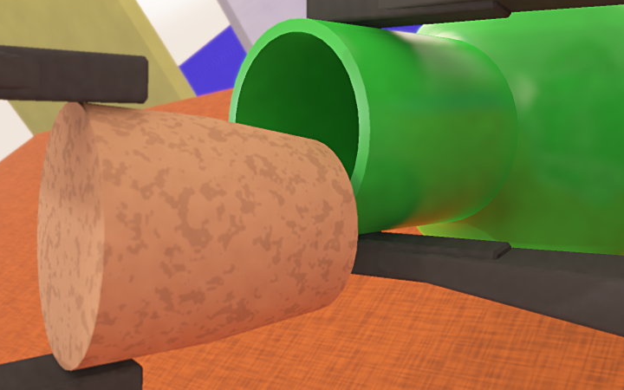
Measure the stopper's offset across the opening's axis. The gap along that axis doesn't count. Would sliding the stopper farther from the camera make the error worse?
No

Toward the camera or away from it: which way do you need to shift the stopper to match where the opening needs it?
Away

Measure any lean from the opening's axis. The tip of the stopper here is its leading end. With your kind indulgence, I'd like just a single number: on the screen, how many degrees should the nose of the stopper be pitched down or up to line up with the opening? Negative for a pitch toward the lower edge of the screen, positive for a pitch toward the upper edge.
+3°

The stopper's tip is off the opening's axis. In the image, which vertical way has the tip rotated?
Down

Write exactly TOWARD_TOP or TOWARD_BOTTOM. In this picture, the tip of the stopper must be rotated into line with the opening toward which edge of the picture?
TOWARD_TOP

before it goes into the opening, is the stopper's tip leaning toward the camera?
yes

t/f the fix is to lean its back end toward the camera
true

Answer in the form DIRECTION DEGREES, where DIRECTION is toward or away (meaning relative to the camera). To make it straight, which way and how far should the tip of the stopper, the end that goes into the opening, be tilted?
away 6

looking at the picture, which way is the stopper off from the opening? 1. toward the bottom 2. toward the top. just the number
1
